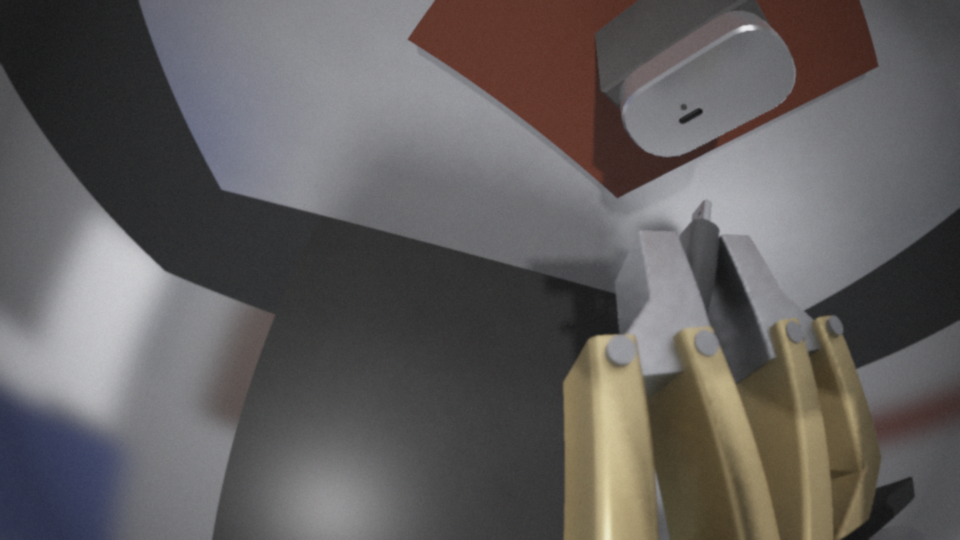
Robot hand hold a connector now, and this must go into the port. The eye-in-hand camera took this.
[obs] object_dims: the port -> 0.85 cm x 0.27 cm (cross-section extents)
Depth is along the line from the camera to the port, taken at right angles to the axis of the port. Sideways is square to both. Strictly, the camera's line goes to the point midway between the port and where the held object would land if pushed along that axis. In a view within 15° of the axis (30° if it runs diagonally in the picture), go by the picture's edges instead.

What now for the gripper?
Tilt the connector's rear end 14° right, pivoting on its tip. Roll it 37° clockwise, as seen from its rear end. Shift the connector 4.0 mm right and 2.9 mm closer to the camera. Then push it straight in.

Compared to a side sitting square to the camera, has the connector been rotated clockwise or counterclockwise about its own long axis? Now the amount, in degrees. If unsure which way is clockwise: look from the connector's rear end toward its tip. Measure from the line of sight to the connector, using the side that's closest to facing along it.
Clockwise, 23°

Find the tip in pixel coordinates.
(701,208)

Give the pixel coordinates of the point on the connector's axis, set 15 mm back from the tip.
(695,261)

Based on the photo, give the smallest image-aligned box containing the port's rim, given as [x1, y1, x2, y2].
[678, 107, 702, 124]

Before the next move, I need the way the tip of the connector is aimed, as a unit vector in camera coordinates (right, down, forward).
[0.38, -0.86, 0.33]

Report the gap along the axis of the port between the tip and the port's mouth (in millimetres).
32.5 mm

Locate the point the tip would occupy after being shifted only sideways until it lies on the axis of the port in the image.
(715,197)

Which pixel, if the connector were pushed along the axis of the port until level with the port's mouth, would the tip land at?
(680,126)
